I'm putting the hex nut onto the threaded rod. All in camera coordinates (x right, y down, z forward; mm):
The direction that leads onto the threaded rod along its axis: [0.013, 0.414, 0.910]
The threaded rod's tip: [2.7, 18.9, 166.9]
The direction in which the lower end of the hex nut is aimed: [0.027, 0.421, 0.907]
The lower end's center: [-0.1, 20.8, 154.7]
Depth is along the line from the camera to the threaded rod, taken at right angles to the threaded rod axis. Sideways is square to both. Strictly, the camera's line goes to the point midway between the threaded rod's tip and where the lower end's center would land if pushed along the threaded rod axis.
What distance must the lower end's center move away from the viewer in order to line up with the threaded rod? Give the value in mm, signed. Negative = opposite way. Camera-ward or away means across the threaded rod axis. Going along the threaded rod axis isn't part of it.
7
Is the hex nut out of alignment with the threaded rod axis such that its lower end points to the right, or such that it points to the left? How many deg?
1 degree right
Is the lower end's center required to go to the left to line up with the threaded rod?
no
